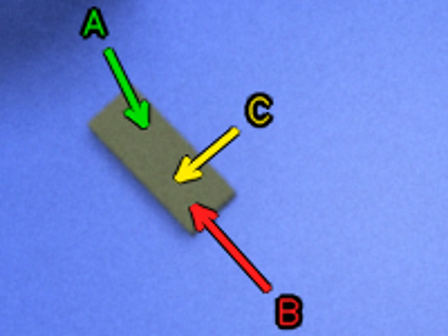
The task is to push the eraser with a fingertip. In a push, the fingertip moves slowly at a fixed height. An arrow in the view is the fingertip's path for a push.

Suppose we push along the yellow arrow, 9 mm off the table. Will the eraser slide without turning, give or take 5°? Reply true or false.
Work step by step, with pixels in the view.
The push goes from (235, 131) to (178, 178).
In the view, it goes mostly left.
The center of mass is at (162, 160).
The push's line passes below the center of mass.
Pushing left, below the center of mass, turns it clockwise.
Answer: false
